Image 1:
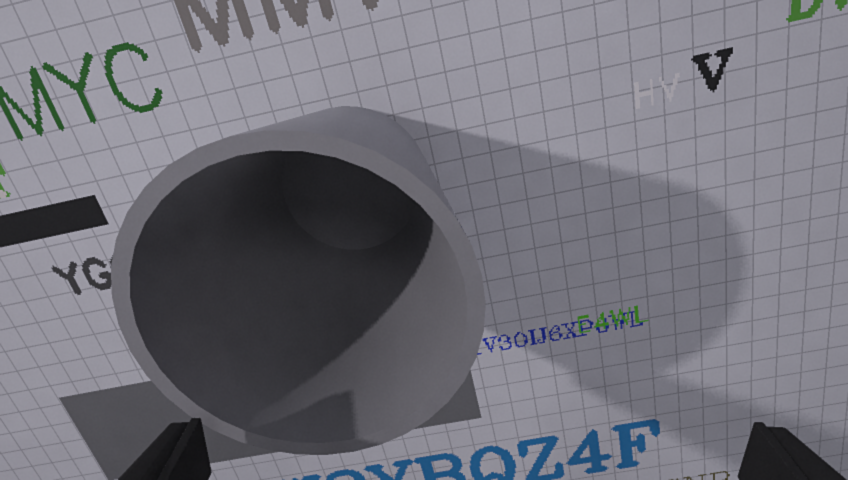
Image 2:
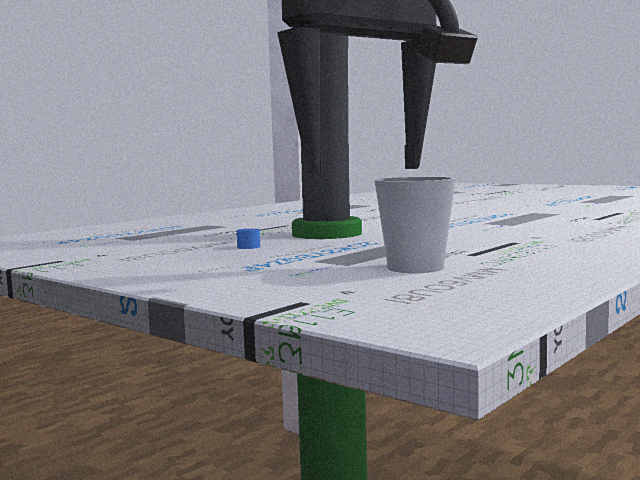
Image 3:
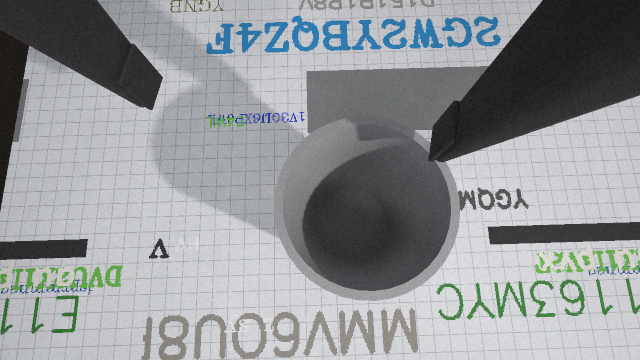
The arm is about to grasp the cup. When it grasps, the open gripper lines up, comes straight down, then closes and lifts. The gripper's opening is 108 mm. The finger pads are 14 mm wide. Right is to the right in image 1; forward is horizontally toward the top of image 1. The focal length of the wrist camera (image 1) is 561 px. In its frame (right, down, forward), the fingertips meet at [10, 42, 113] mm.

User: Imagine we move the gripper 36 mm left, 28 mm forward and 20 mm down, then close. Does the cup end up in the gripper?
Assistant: Yes
